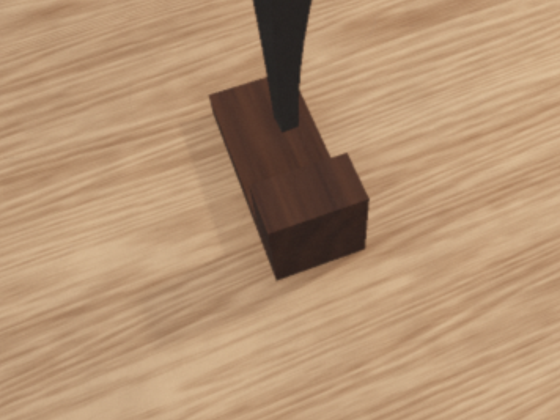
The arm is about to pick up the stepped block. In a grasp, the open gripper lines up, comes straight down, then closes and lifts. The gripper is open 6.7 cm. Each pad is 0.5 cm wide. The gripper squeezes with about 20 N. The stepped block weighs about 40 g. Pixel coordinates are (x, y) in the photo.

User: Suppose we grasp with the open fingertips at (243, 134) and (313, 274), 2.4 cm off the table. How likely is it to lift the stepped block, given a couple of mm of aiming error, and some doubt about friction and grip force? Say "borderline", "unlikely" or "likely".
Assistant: likely
